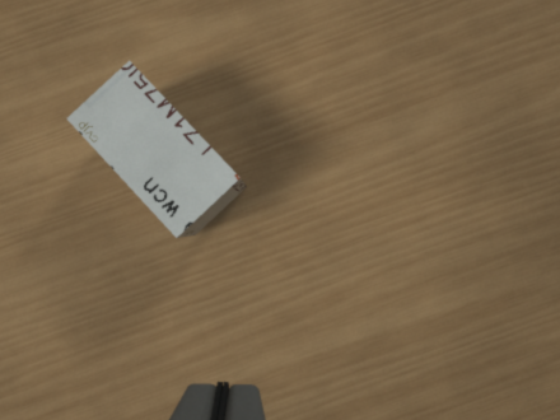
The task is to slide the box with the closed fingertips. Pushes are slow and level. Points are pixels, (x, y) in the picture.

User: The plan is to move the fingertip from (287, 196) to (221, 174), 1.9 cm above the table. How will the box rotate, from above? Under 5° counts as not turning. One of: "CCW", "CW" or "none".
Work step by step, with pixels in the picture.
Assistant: In the picture, it goes mostly left.
The center of mass is at (165, 155).
The push's line passes through the center of mass.
Pushing left, through the center of mass, slides it with almost no turn.
Answer: none
